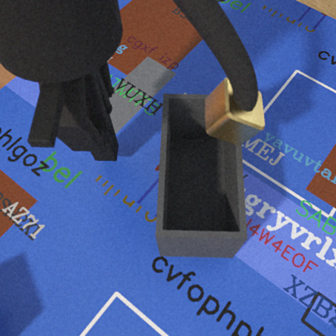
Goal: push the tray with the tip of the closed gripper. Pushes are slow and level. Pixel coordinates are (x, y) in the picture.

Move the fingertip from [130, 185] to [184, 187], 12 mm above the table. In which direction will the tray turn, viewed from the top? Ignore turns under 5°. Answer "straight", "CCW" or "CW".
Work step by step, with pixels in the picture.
In the picture, it goes mostly right.
The center of mass is at [198, 179]. Projected to the push's height, it's at [197, 186].
The push's line passes through the center of mass.
Pushing right, through the center of mass, slides it with almost no turn.
Answer: straight
